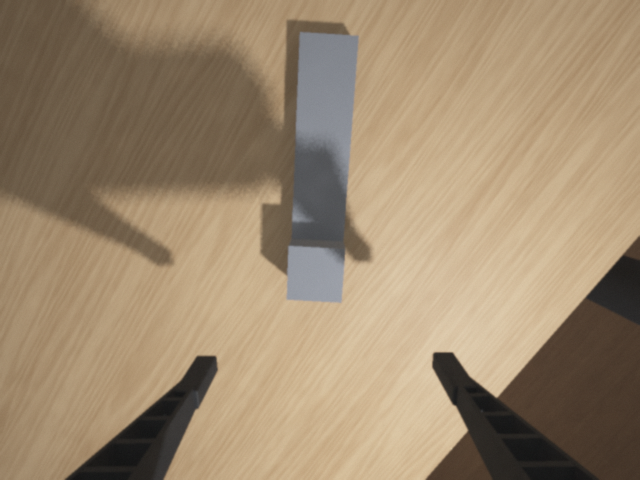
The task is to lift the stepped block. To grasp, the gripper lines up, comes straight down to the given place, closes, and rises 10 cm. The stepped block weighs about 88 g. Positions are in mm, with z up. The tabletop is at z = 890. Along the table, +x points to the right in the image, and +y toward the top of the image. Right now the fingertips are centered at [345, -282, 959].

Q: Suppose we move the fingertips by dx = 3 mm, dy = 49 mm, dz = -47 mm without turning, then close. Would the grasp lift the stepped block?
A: Yes

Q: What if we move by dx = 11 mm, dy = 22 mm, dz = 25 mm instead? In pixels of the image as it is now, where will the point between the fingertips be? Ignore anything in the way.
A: [351, 348]

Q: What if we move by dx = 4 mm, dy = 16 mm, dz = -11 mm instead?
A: [332, 323]

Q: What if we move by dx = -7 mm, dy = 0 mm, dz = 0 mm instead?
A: [310, 361]

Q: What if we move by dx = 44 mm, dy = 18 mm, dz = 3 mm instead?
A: [414, 332]

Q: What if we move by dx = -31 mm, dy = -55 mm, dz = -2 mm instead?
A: [267, 449]

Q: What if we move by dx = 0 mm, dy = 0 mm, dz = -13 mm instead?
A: [324, 347]

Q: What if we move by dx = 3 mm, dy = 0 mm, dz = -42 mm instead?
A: [329, 323]

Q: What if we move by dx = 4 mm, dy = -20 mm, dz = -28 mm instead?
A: [331, 364]
